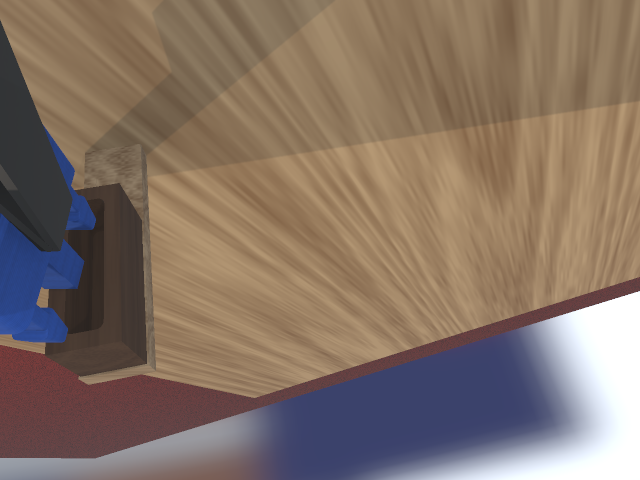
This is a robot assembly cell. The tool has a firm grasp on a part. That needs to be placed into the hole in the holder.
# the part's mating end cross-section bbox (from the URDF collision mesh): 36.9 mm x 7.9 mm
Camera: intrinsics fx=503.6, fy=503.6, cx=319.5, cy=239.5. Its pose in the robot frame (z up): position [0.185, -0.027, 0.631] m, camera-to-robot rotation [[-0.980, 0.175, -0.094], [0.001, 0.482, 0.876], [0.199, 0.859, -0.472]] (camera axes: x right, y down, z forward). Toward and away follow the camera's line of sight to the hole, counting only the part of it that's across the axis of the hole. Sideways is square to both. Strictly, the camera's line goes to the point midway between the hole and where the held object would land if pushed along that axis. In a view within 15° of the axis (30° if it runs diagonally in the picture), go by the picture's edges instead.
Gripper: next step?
Turn the part 12 degrees counterclockwise, as seen from its tail end. Move the part 5.7 mm right and 3.3 mm farther from the camera. Then guide it straight in.
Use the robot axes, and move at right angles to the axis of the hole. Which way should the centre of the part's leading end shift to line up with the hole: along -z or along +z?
-z
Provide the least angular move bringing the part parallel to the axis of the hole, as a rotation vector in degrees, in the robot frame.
[0, 0, 0]
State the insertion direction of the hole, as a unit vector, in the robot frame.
[0.00, 1.00, 0.00]
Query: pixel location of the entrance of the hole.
(85, 261)
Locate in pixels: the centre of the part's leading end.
(65, 275)
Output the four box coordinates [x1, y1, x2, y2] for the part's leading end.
[30, 217, 96, 342]
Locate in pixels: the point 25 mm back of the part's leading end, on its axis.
(9, 223)
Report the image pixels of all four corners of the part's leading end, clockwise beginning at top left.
(66, 217), (96, 217), (64, 342), (30, 342)
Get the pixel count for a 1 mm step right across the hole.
4.1
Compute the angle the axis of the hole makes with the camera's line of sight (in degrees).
36 degrees
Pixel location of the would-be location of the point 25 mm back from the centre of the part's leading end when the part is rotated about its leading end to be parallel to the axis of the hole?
(9, 223)
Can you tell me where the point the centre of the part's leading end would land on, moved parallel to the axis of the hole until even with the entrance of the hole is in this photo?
(74, 284)
